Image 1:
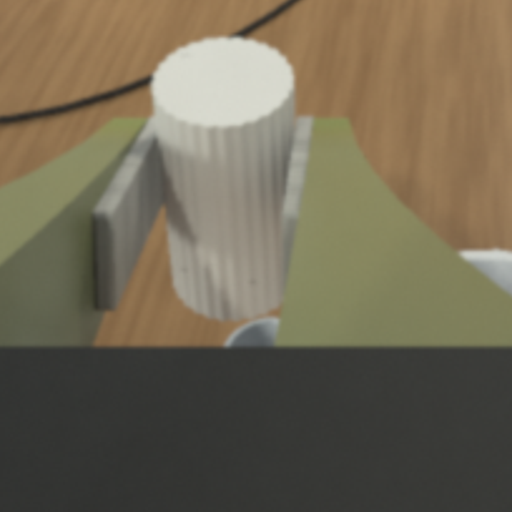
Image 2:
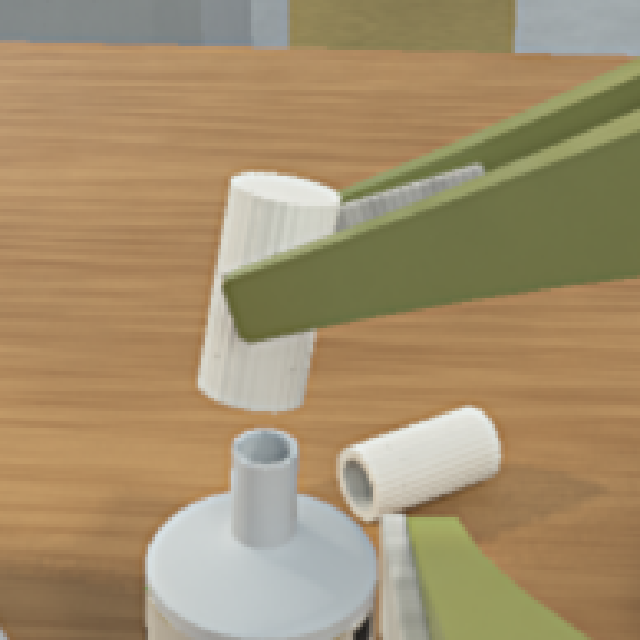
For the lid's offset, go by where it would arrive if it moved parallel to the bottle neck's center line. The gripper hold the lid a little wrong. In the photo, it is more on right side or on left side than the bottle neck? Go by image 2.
Left side
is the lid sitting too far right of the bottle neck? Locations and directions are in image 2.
no
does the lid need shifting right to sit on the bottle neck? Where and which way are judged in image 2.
yes
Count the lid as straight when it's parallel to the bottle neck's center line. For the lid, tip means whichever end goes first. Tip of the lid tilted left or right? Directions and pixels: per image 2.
Left
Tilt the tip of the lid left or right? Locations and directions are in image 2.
Right
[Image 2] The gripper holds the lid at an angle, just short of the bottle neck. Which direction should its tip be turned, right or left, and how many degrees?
Right, 8 degrees
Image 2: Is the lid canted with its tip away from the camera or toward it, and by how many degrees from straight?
Tip toward the camera, 14°
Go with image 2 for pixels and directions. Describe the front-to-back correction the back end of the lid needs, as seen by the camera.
Leaning toward the camera
